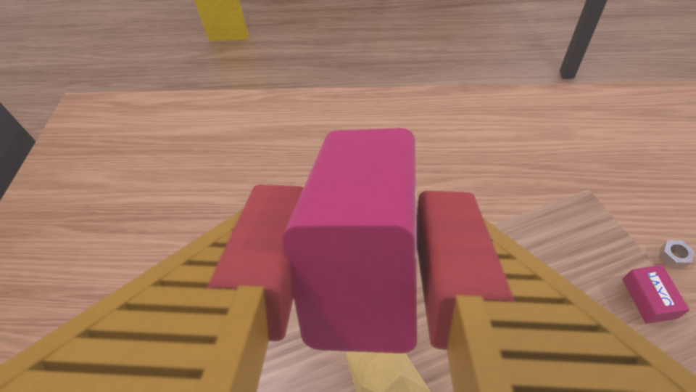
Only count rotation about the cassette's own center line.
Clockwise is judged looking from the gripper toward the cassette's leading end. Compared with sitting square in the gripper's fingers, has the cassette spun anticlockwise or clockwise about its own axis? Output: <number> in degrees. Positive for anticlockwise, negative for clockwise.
6
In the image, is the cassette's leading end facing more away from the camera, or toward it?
away
